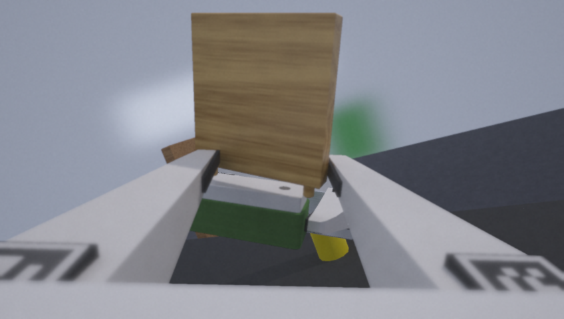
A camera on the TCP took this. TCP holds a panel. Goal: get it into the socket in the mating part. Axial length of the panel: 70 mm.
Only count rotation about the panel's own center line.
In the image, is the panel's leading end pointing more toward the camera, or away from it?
Away
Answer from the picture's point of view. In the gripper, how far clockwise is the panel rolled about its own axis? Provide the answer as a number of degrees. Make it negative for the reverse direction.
26
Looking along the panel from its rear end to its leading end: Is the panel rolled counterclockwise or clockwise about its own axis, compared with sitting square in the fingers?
Clockwise
